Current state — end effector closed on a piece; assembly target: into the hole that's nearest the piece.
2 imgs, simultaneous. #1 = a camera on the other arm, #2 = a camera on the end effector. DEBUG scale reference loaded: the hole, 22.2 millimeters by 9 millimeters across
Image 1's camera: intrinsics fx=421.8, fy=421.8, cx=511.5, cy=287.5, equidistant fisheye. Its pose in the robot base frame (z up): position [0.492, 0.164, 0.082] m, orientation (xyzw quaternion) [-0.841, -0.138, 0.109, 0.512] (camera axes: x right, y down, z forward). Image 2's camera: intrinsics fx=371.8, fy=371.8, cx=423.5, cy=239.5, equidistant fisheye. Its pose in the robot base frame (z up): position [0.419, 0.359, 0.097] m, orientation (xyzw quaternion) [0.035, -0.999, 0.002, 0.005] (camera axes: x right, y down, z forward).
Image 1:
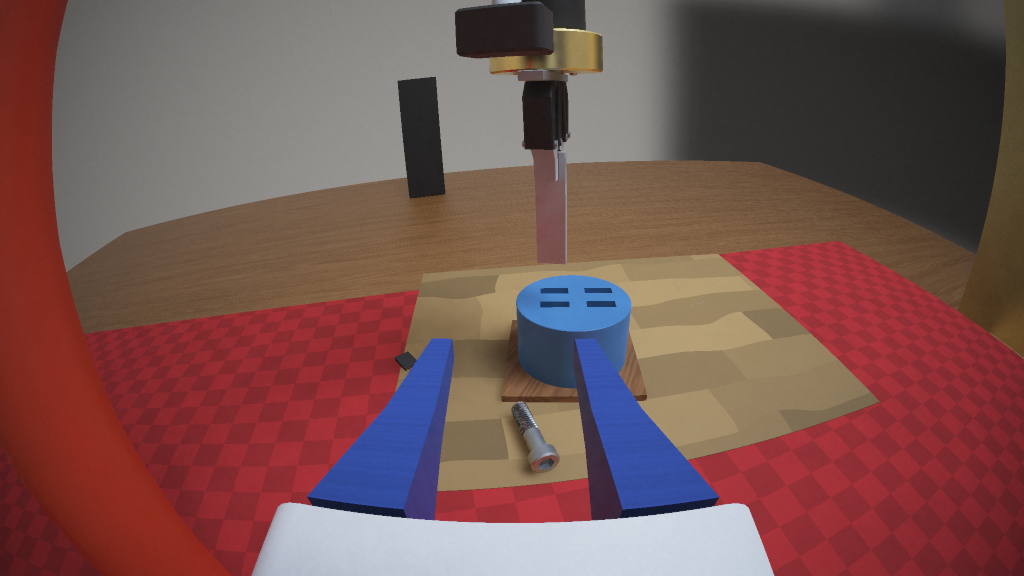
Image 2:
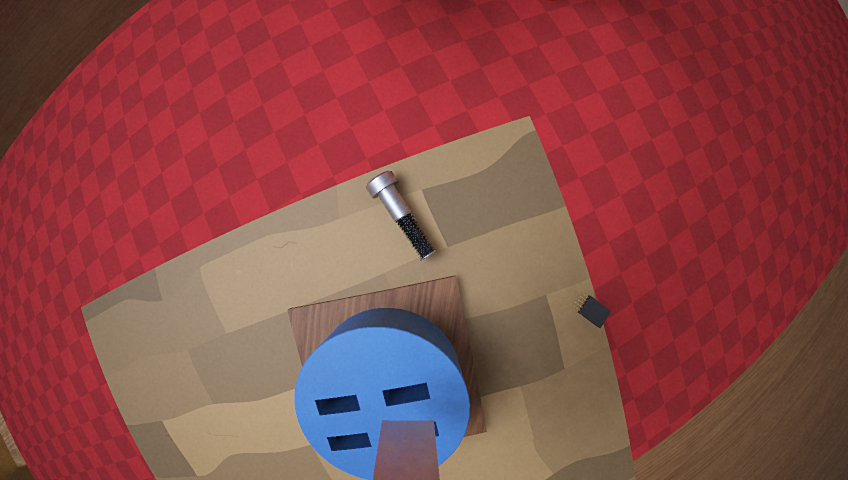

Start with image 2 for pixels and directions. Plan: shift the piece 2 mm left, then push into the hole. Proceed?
No. Swing the piece's rear end 3° towards the camera, pivoting on its leading end. Turn it 12° counterclockwise, as seen from its rear end. Then make that move, and slide it straight in.
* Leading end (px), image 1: (552, 261)
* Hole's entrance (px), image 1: (554, 304)
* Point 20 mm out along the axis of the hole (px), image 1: (554, 280)
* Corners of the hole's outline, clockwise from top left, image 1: (540, 301), (569, 301), (569, 307), (540, 307)
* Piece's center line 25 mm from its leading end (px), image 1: (551, 228)
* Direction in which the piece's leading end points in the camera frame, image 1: [0.04, 0.91, 0.40]
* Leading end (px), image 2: (408, 428)
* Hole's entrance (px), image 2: (406, 394)
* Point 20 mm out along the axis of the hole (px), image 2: (404, 412)
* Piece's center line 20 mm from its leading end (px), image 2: (407, 456)
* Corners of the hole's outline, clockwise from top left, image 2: (382, 390), (426, 382), (430, 398), (386, 406)
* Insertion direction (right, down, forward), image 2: [-0.01, 0.00, 1.00]
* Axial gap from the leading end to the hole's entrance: 35 mm
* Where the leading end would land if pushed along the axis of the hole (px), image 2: (410, 394)
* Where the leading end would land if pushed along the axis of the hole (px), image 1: (552, 304)
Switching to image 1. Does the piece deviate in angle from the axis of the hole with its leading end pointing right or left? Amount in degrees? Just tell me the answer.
0°
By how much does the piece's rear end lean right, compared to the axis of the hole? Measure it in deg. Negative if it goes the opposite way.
0
